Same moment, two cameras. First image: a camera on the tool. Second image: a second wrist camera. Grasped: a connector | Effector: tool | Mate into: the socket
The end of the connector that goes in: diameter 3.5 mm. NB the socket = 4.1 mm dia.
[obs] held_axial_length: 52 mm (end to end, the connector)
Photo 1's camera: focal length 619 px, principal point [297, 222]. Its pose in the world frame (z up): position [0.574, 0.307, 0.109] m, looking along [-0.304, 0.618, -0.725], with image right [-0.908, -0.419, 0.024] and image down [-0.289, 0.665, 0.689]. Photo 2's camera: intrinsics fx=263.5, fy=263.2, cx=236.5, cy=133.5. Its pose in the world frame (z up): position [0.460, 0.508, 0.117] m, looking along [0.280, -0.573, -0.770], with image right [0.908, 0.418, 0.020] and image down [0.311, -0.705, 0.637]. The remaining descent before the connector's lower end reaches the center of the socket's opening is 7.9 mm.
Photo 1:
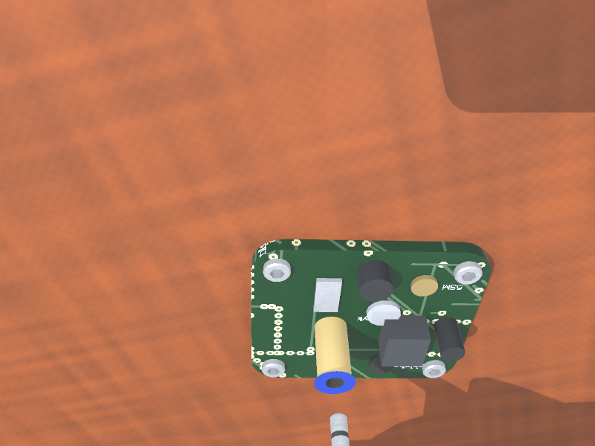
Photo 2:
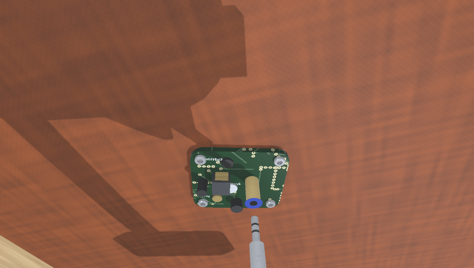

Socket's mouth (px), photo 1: [334, 382]
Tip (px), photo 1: [338, 415]
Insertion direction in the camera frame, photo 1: [-0.02, -0.69, 0.72]
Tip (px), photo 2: [254, 217]
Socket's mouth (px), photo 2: [253, 203]
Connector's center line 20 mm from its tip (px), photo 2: [257, 258]
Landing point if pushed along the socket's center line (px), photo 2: [253, 203]
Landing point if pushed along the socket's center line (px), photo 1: [335, 382]

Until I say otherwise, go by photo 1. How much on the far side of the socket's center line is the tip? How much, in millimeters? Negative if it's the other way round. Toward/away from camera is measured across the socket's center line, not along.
0
